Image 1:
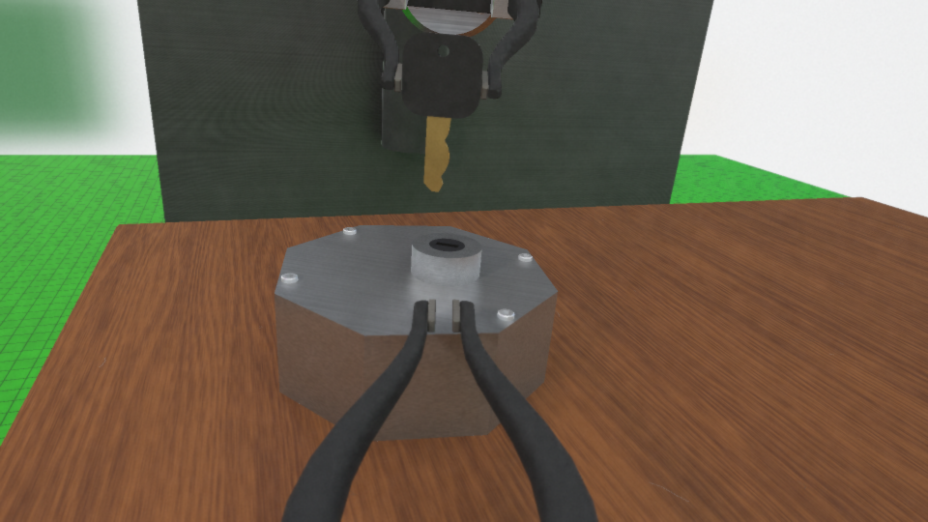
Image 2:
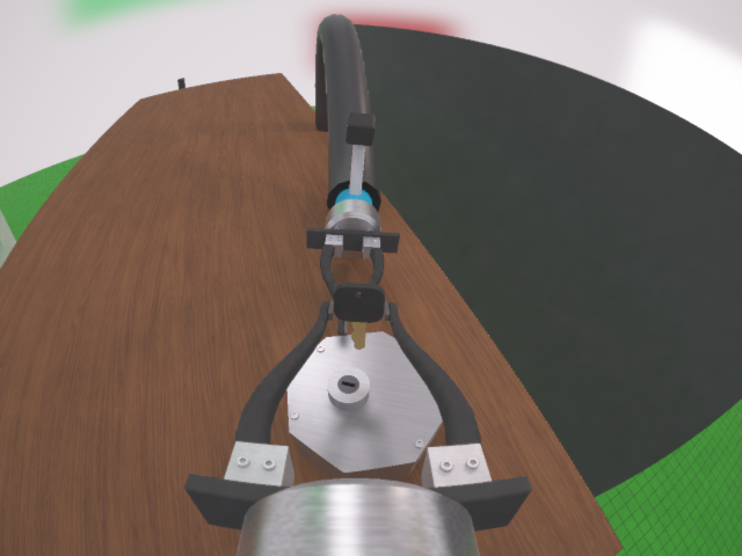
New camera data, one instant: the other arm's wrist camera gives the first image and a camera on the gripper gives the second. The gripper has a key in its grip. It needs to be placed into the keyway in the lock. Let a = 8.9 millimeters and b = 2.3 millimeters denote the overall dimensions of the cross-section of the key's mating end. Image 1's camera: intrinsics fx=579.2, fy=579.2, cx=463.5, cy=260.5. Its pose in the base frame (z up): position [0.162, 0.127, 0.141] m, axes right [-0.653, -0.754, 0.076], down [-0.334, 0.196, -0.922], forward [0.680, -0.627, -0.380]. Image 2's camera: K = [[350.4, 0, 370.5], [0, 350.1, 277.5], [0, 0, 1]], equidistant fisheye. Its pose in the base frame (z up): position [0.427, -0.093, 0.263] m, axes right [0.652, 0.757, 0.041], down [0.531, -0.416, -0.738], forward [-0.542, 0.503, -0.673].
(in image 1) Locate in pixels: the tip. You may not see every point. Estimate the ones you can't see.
(435, 190)
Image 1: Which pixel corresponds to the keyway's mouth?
(447, 244)
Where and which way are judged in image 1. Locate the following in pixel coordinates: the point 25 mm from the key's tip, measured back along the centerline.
(439, 123)
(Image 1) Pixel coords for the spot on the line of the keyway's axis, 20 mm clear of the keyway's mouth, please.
(450, 198)
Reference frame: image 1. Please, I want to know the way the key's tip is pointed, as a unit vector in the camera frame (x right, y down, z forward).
[-0.08, 0.92, 0.38]
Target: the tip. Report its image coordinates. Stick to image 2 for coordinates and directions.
(358, 348)
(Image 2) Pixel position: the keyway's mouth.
(348, 384)
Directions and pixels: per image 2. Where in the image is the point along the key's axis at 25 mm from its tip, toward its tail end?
(358, 322)
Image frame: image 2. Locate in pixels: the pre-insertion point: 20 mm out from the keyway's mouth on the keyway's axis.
(348, 368)
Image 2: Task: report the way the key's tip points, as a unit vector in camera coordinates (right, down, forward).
[-0.04, 0.74, 0.67]
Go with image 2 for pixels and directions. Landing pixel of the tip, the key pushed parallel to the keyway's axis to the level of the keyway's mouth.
(357, 369)
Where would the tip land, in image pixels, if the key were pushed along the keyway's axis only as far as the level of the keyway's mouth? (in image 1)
(431, 254)
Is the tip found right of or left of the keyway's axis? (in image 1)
Left
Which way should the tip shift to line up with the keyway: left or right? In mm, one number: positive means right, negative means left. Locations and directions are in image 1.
6
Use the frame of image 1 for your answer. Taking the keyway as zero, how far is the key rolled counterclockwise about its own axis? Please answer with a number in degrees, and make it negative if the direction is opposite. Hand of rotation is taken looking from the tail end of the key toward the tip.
10
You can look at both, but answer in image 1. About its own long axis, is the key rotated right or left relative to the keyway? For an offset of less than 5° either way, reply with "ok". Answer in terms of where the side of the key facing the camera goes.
Right
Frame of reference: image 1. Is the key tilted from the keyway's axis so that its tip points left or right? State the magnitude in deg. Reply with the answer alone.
0°
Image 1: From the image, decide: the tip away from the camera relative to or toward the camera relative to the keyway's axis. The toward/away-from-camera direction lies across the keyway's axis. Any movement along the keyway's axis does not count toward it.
Toward
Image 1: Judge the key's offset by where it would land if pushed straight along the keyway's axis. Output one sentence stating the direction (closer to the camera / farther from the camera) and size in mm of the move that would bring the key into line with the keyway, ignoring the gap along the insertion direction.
Move it 12 mm farther from the camera.
